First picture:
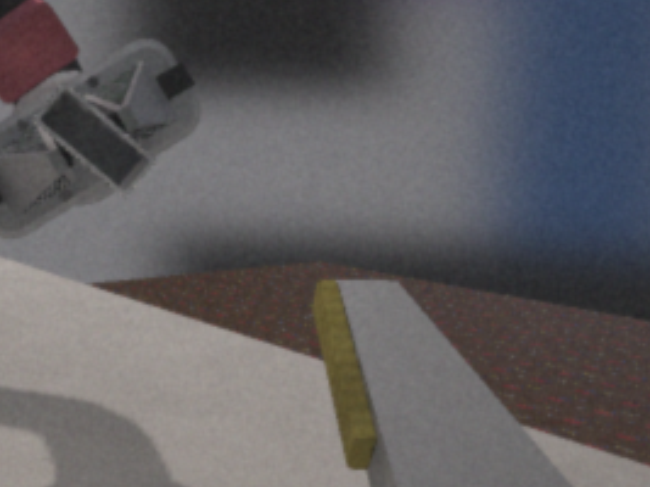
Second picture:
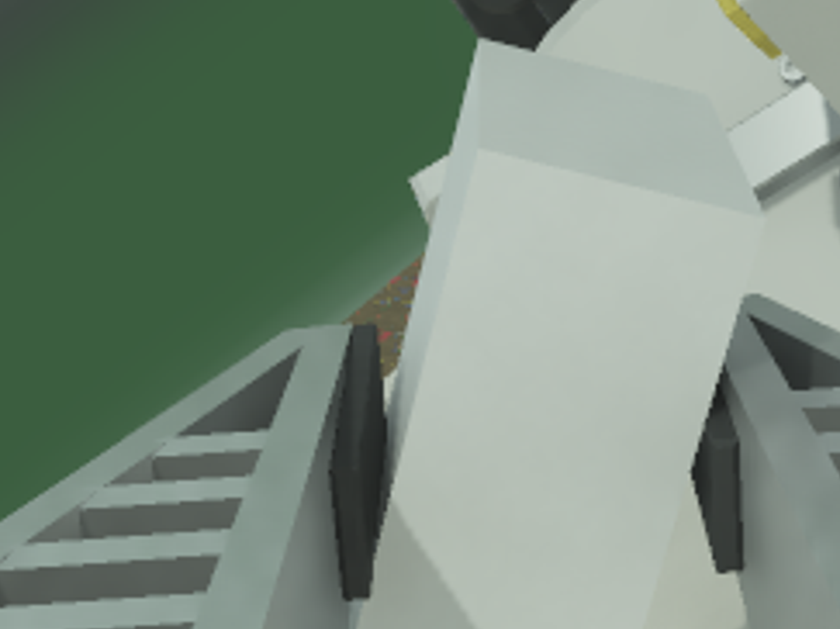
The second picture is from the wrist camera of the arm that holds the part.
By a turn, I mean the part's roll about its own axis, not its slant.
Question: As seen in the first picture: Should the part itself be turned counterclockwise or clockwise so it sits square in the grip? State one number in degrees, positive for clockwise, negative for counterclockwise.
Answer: 18
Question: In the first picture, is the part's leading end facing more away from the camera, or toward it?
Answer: Toward
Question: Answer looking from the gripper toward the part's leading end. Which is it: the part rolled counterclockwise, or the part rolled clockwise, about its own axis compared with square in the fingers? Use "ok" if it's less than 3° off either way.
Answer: Clockwise
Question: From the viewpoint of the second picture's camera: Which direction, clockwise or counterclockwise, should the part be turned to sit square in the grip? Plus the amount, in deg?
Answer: Counterclockwise, 18°
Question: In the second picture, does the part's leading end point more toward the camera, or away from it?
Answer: Away
